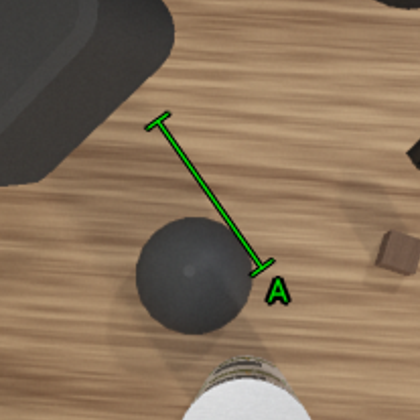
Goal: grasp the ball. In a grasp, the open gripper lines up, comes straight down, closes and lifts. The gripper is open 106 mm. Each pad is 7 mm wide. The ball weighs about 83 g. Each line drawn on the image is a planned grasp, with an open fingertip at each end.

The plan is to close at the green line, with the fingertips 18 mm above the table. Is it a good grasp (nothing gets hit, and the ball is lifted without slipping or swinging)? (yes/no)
no
